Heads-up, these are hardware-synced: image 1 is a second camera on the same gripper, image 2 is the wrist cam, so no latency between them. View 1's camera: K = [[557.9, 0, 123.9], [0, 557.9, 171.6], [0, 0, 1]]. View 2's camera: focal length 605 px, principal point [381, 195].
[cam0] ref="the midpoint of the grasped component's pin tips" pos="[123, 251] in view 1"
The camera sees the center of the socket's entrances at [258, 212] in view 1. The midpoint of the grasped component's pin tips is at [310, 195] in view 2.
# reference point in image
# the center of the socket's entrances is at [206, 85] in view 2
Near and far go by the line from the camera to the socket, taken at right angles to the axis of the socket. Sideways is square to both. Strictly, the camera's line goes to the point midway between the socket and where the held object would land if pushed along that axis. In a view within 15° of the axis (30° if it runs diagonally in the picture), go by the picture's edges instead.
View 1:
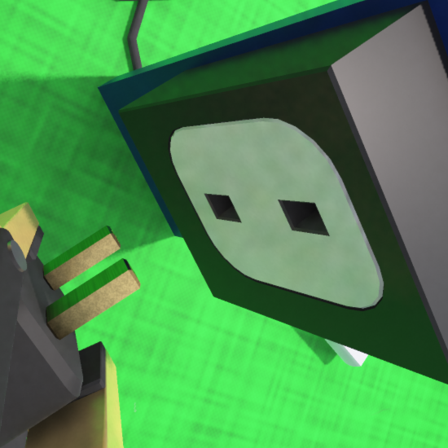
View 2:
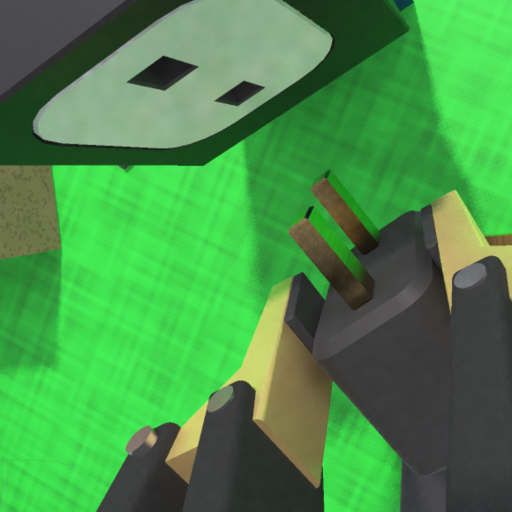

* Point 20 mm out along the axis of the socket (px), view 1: [174, 276]
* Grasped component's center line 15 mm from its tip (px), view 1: [58, 293]
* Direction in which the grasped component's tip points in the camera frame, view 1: [0.84, -0.54, 0.04]
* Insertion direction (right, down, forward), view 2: [-0.50, -0.87, 0.07]
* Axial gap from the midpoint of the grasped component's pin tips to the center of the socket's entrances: 19 mm
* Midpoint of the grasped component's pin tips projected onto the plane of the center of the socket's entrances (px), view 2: [258, 103]
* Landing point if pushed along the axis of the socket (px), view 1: [195, 200]
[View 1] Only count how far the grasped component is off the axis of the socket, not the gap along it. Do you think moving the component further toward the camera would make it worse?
No
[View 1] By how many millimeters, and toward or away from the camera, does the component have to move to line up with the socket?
18 mm toward the camera.
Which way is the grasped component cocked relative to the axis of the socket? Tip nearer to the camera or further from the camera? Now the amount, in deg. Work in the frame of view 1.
18° nearer
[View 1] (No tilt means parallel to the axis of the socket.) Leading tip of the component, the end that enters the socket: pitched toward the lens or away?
Toward the lens
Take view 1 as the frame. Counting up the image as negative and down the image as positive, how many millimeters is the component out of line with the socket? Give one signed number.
-9 mm
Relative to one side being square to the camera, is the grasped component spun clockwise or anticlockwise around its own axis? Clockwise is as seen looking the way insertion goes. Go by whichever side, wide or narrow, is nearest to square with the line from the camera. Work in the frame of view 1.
Clockwise
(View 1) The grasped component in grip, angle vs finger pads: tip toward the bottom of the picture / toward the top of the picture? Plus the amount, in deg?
6° up
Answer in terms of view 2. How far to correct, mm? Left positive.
6 mm
